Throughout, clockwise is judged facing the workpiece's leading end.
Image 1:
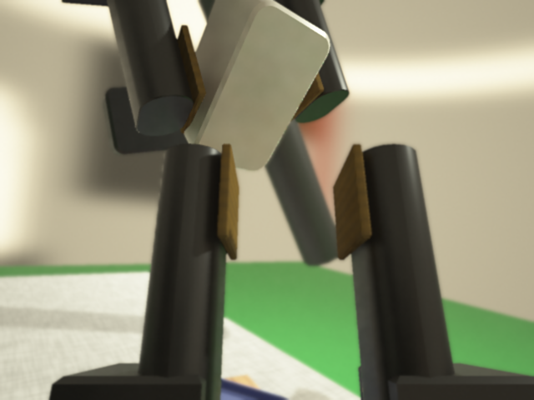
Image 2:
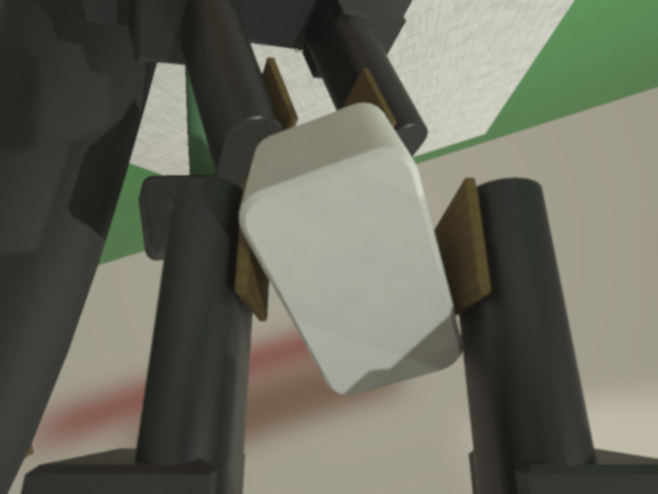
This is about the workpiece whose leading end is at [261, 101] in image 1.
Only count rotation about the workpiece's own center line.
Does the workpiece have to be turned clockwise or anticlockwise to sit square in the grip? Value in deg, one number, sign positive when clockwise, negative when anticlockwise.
-20
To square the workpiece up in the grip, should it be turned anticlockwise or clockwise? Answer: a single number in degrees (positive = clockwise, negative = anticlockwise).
-20
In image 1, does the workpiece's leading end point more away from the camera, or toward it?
Toward
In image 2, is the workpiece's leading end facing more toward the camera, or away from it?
Away
